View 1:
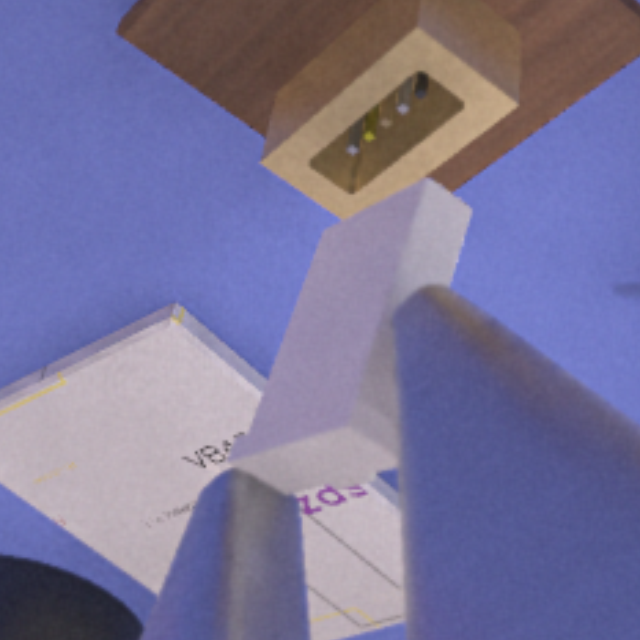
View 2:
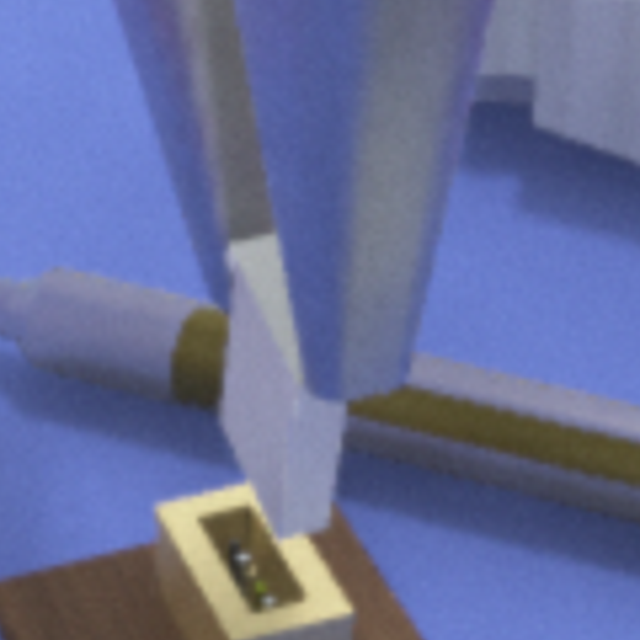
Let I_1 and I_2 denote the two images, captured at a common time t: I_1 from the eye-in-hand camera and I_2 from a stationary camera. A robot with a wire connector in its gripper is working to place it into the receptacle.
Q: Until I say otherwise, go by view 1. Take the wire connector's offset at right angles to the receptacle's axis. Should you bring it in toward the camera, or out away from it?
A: In toward the camera

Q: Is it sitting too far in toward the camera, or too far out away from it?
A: Too far out away from it

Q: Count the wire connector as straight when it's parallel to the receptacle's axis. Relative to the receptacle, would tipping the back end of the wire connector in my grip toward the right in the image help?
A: Yes

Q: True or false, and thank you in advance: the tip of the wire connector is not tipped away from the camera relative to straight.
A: True

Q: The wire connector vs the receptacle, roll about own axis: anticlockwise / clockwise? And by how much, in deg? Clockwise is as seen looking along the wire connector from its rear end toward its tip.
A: 0.8 deg anticlockwise
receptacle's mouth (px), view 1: (384, 135)
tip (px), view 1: (395, 218)
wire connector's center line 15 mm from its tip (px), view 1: (336, 392)
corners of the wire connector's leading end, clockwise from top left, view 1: (321, 228), (428, 173), (476, 207), (366, 258)
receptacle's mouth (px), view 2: (251, 557)
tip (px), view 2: (273, 474)
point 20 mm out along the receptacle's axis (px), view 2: (247, 356)
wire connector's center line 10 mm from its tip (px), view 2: (283, 395)
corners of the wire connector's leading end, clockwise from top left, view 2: (218, 420), (270, 407), (329, 529), (276, 543)
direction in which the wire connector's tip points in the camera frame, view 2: [-0.02, 0.59, 0.81]
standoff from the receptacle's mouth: 7.9 mm
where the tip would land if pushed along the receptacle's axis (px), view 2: (274, 551)
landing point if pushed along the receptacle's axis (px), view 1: (403, 149)
